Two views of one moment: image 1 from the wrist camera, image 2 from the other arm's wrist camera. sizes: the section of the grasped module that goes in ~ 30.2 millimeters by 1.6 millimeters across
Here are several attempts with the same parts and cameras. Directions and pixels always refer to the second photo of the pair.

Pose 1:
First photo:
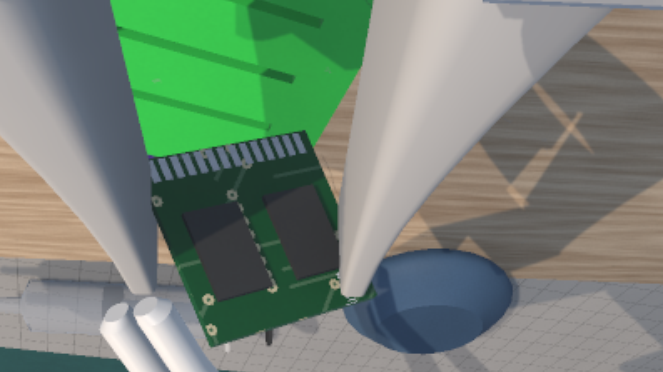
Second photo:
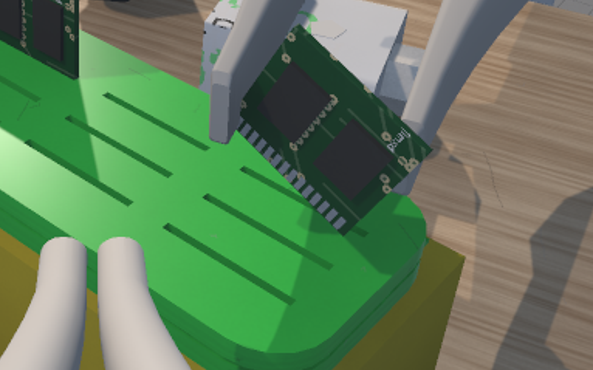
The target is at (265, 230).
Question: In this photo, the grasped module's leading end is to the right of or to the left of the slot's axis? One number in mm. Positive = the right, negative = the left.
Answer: 2

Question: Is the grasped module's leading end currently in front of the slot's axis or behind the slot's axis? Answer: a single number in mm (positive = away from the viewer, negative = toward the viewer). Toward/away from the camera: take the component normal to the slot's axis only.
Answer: -3

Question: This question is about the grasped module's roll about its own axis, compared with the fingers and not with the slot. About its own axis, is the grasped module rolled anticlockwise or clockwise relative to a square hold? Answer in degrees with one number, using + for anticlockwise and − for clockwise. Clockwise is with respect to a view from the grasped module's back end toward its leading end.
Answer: -20
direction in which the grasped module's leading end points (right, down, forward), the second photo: [-0.28, 0.56, 0.78]

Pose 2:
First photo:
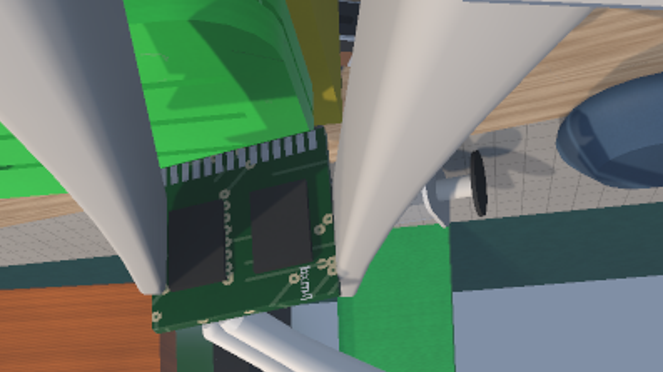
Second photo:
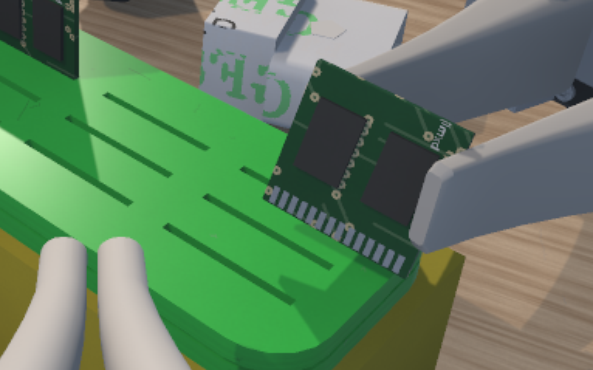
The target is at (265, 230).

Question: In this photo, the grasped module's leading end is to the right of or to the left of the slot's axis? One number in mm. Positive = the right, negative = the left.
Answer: 13

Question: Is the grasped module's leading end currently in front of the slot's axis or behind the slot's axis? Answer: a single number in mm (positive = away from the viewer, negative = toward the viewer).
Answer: -6

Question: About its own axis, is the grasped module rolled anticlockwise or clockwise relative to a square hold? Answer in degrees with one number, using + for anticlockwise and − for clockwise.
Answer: 20
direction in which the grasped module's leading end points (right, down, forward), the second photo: [-0.28, 0.88, 0.38]

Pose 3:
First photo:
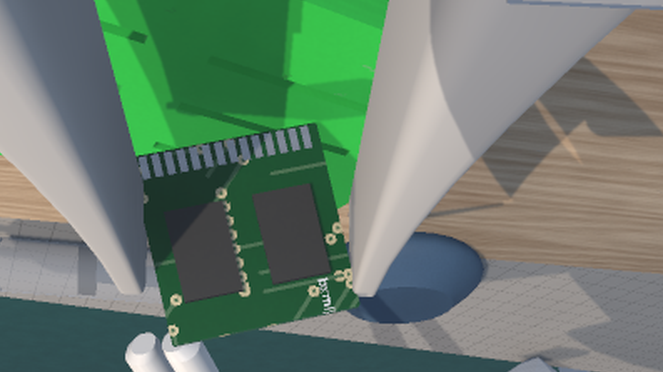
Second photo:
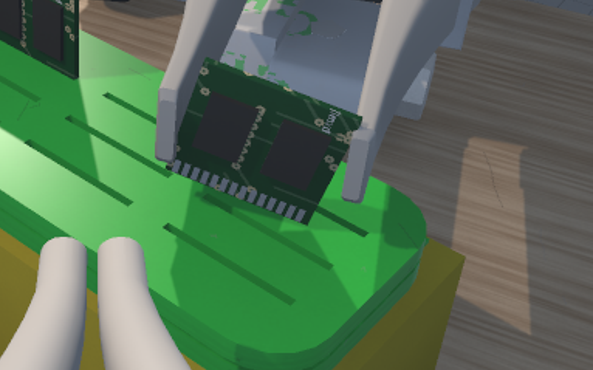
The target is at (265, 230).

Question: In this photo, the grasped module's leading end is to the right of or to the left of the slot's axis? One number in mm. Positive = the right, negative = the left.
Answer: -7

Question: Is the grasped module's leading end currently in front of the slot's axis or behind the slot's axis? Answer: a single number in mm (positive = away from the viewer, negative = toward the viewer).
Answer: 4

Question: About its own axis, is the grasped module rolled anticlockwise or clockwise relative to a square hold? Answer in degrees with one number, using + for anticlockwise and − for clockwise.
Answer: -1
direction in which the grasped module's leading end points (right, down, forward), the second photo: [-0.19, 0.71, 0.67]

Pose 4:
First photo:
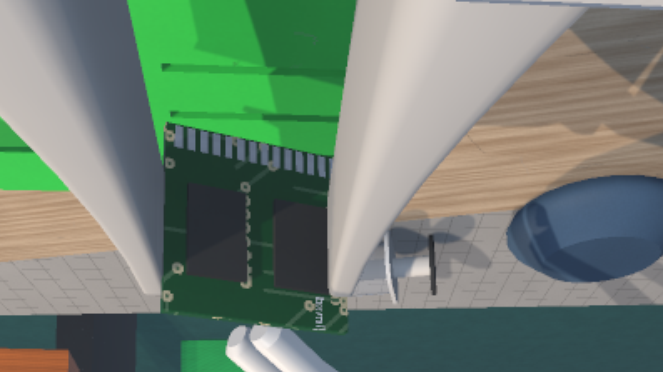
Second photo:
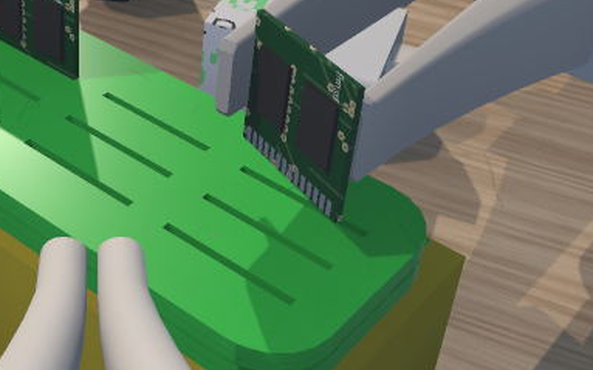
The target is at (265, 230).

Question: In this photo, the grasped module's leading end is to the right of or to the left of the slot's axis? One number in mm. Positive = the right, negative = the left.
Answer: 3

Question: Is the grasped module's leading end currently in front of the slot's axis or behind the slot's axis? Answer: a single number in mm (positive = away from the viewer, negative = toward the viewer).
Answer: 6

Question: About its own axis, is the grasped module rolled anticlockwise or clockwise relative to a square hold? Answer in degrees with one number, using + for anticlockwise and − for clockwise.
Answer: -19
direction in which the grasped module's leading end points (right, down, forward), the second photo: [-0.01, 0.84, 0.55]
